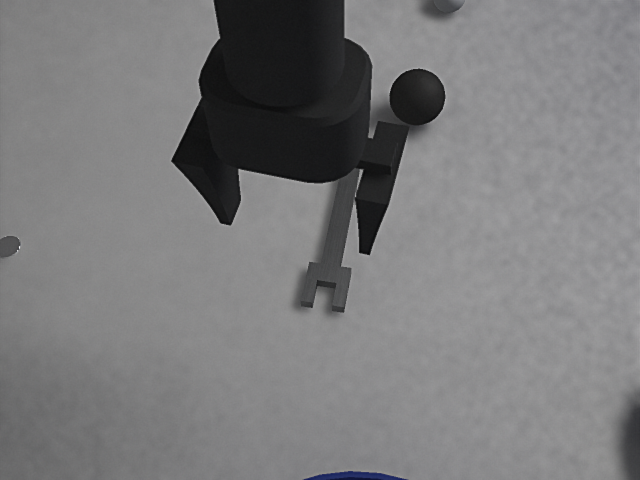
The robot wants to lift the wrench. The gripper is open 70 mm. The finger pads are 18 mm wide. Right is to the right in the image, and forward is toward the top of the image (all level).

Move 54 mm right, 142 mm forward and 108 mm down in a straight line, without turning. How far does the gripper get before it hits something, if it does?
All the way
